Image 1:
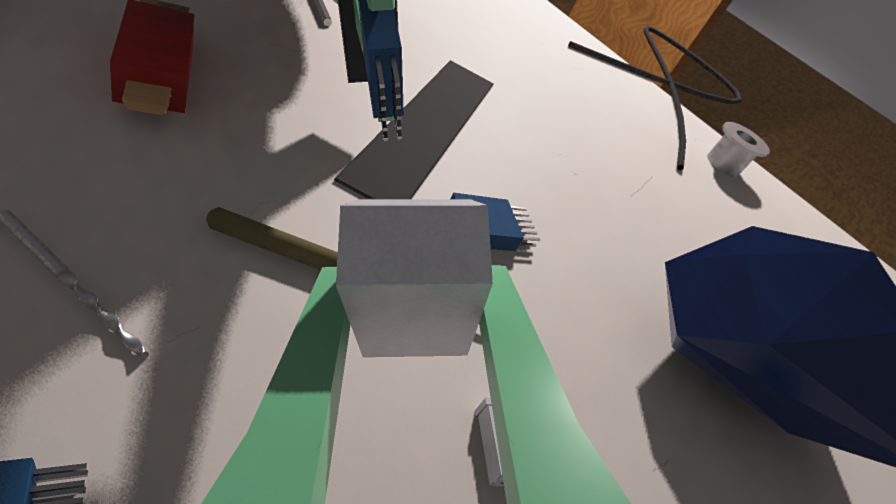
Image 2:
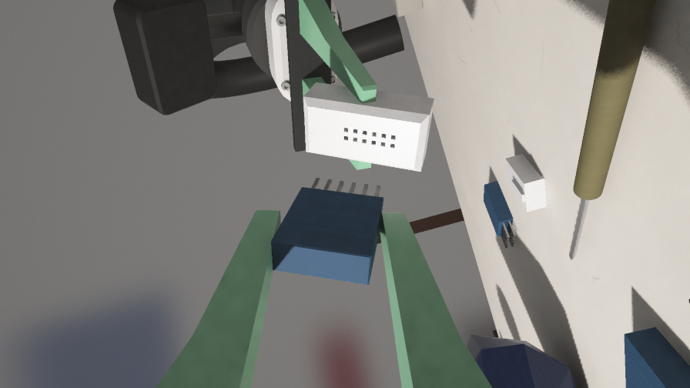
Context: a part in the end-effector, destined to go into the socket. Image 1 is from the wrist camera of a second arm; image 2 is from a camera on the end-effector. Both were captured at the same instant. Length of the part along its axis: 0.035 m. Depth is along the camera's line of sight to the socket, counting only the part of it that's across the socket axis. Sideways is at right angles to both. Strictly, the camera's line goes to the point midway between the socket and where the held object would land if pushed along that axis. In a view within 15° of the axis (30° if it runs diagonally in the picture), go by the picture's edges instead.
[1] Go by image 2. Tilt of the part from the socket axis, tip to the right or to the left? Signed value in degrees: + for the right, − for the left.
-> -3
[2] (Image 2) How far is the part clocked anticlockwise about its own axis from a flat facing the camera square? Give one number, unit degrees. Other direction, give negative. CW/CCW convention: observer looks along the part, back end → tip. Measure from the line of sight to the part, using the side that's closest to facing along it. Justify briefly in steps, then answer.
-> Across its tip, its midline runs from [316, 184] to [379, 192]
Square to the camera, that would run from [317, 177] to [378, 199]
So it's rolled about 15° anticlockwise
Answer: 15
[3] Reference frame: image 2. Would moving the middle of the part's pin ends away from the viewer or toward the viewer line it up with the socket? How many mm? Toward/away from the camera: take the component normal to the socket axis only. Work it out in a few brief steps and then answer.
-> Image 2: tip at [347, 188], socket at [369, 137]
Image 1: tip at [391, 113], socket at [412, 255]
Let g be the gap along the axis, d the offset away from image 2's camera, and s the offset to the right in image 2
s ≈ 1.0 mm
In image 2 it looks 15.6 mm out along the axis: 0.53 g + 0.85 d - 0.01 s = 15.6
In image 1 it looks 33.6 mm out along the axis: 0.92 g + 0.14 d - 0.38 s = 33.6
Solving: g = 37.7 mm, d = -5.2 mm
Answer: Away, 5.2 mm
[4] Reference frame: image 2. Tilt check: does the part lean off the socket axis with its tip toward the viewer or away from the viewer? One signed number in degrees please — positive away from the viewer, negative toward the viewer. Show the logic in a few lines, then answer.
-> Tip at [347, 188]
30 mm back along its center line: [324, 250]
If it were straight, that would be at [312, 262]
The difference has a component of 14.3 px toward the viewer
At about 2.87 px/mm, that's 14.3 / 2.87 = 5.0 mm
Its back end leans asin(5.0 / 30) = 10° that way, so its tip points away from the viewer
Answer: 10
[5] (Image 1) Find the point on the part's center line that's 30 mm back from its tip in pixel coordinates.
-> [377, 29]
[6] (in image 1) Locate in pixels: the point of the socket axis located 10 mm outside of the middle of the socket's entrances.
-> [412, 212]
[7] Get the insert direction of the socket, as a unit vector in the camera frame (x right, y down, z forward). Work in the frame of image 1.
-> [0.03, 0.91, -0.41]
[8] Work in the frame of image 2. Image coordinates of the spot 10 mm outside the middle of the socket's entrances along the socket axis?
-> [362, 151]
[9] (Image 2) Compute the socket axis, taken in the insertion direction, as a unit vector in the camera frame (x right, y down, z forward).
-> [0.28, -0.58, 0.76]
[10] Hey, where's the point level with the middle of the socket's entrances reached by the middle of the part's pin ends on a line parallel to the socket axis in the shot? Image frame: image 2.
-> [377, 127]
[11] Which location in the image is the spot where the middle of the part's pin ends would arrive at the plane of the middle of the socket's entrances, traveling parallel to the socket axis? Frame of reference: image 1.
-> [389, 261]
